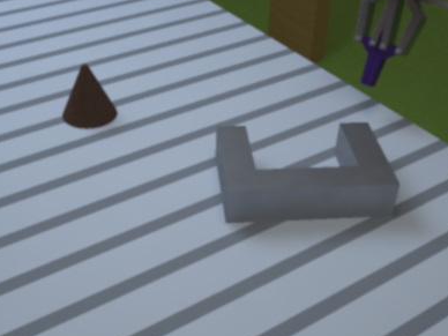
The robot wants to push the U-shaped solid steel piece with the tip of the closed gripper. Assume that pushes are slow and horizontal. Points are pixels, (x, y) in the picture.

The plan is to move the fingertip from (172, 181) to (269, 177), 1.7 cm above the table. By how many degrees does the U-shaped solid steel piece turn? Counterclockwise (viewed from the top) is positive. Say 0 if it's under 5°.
0
